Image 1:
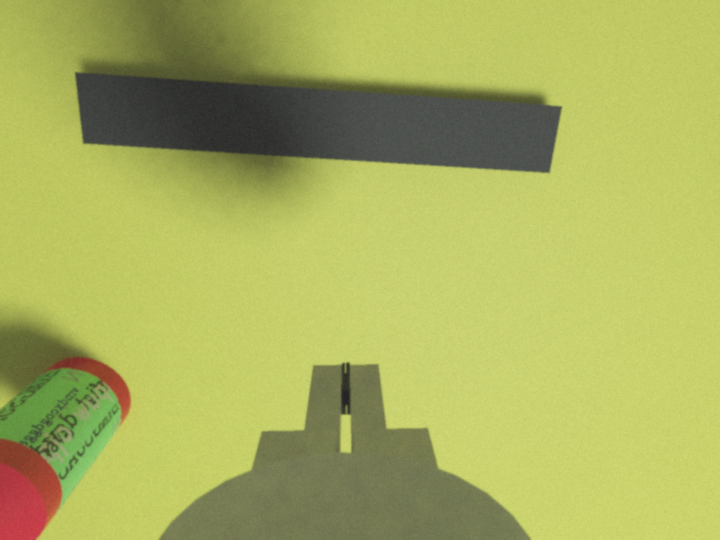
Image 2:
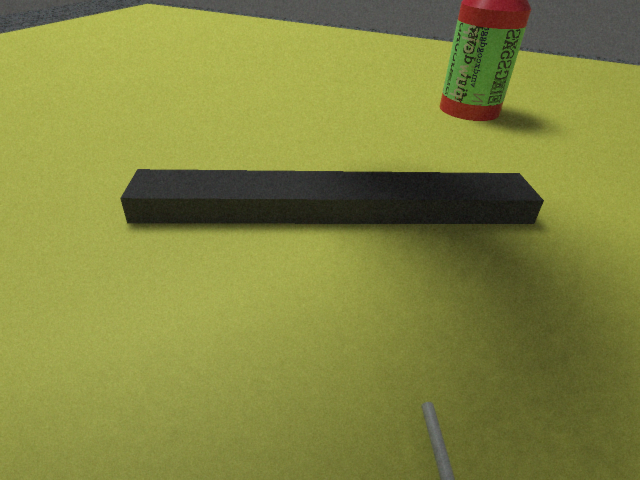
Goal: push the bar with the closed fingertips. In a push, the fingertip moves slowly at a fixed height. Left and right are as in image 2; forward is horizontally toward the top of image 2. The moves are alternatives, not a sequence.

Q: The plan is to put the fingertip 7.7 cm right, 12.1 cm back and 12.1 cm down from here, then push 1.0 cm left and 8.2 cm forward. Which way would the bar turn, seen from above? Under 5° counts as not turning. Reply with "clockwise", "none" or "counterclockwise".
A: counterclockwise

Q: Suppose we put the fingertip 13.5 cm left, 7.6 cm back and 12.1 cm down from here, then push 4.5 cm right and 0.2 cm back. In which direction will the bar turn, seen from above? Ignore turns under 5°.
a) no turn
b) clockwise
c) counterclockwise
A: a
